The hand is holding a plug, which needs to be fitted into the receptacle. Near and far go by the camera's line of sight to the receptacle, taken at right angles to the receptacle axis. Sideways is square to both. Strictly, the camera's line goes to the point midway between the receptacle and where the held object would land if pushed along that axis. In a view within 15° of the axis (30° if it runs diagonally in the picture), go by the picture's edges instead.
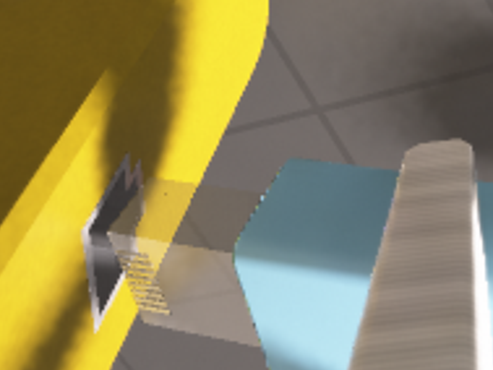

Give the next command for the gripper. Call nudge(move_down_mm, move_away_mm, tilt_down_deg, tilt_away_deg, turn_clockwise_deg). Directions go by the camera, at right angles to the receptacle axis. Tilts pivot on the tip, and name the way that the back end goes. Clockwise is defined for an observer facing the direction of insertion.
nudge(-0.1, 0.0, 1, 18, -1)
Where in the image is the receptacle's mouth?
(111, 241)
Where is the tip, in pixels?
(144, 249)
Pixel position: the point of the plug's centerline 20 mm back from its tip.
(332, 282)
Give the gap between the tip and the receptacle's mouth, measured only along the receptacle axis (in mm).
3 mm
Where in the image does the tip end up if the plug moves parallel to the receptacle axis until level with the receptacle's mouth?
(111, 242)
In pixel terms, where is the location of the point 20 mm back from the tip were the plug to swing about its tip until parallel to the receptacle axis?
(350, 288)
